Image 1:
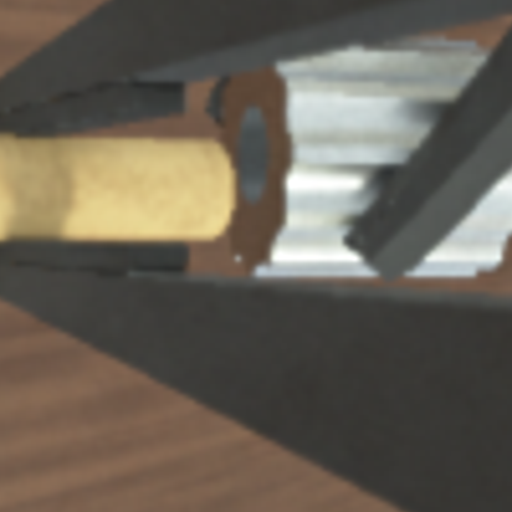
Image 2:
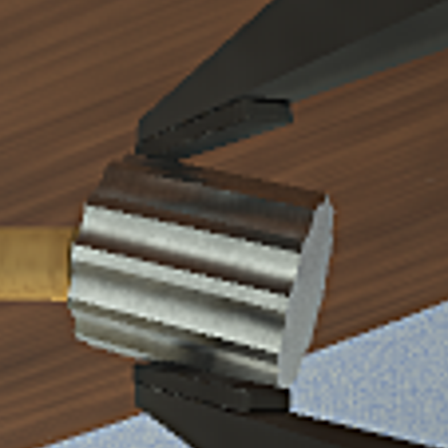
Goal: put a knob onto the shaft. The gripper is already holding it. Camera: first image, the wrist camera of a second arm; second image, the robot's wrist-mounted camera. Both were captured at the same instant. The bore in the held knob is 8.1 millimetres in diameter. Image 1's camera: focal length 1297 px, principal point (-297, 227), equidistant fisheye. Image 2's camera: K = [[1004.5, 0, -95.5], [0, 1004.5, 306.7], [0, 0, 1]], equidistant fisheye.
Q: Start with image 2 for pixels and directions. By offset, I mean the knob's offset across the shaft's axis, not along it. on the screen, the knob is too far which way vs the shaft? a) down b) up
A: b
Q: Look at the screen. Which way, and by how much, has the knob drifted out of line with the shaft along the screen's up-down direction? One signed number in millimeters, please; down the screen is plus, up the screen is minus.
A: -1 mm
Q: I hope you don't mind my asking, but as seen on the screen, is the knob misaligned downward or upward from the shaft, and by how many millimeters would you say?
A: Upward, 1 mm
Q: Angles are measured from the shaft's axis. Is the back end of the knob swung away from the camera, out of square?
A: No
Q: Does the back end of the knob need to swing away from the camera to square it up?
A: Yes
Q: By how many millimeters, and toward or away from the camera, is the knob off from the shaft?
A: 3 mm toward the camera.
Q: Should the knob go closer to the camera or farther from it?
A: Farther
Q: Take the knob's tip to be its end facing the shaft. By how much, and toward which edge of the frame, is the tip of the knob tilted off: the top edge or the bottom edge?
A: 12° toward the top edge
